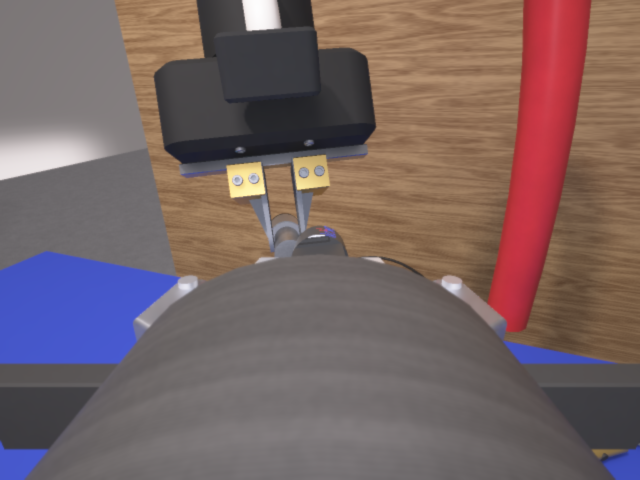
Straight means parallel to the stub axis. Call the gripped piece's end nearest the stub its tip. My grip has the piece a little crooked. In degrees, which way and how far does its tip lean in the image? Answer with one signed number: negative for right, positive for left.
-8°

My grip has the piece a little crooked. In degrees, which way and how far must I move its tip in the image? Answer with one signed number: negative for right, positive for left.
8°

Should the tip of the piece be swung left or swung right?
It should be swung left.

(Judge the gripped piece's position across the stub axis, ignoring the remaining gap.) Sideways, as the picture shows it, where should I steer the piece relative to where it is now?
Further left

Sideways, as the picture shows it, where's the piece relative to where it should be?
Too far right

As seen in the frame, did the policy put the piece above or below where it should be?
Above
